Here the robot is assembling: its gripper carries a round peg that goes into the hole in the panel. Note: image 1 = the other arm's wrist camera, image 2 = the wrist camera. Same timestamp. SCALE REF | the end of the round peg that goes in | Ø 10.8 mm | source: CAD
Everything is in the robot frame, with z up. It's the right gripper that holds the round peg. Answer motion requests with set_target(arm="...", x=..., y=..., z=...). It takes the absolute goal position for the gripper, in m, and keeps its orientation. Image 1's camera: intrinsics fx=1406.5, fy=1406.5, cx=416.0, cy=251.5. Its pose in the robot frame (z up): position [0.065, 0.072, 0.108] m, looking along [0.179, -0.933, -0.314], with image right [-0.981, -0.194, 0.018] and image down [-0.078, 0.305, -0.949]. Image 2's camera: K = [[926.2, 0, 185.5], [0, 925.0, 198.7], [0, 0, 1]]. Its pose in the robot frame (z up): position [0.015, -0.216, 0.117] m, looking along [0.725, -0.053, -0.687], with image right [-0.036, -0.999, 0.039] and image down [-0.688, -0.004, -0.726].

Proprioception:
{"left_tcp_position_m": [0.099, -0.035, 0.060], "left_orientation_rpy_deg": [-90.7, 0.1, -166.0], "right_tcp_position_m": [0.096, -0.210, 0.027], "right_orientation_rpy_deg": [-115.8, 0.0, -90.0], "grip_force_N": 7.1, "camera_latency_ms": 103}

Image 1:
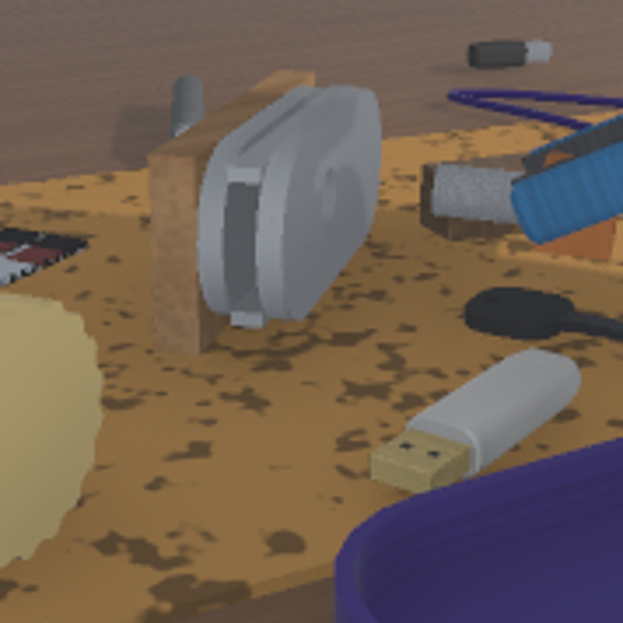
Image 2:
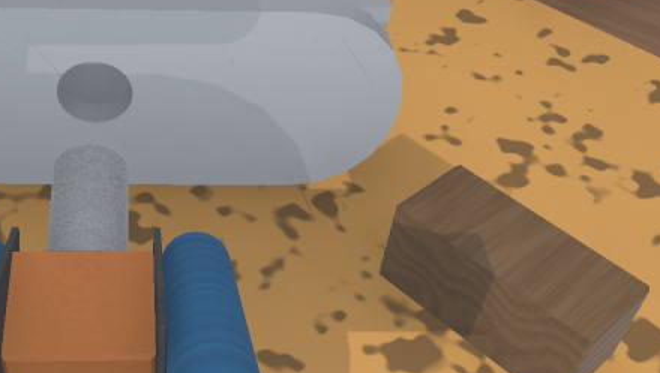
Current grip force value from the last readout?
7.1 N
